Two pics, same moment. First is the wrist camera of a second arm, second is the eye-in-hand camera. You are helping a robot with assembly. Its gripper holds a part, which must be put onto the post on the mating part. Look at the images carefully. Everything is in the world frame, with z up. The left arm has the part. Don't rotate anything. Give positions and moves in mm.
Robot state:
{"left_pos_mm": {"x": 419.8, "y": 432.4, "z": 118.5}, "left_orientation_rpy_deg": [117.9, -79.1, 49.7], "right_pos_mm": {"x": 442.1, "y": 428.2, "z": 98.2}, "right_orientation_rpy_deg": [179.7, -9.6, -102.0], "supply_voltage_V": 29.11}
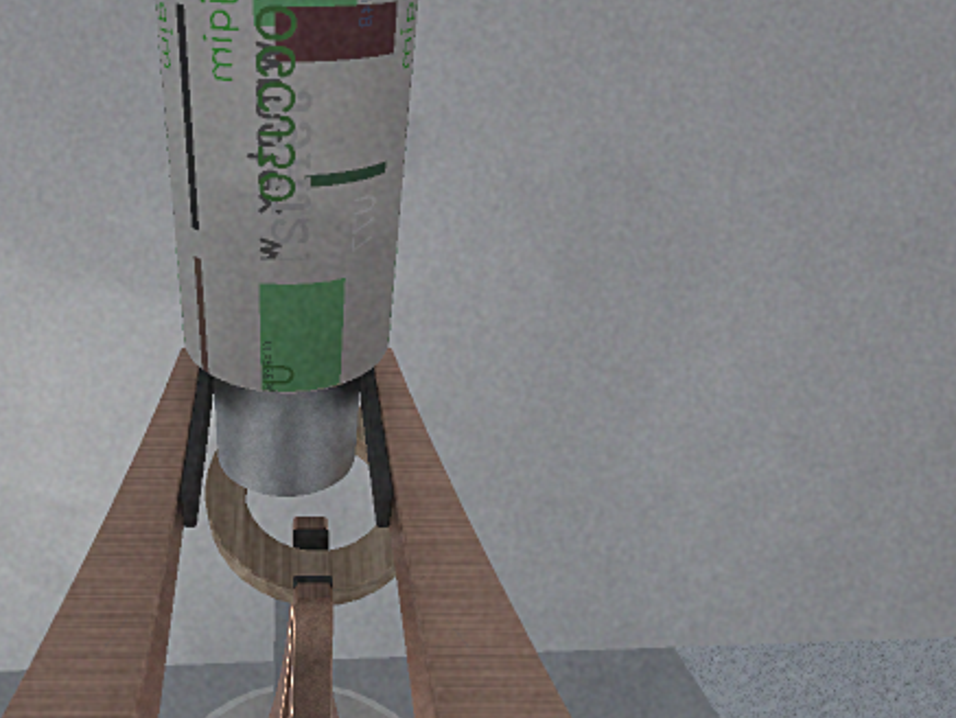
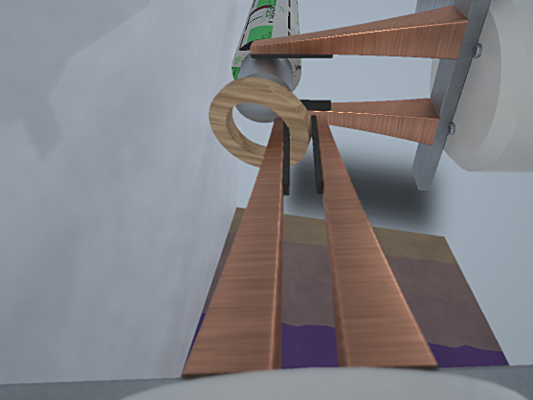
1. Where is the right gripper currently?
{"x": 442.1, "y": 428.2, "z": 98.2}
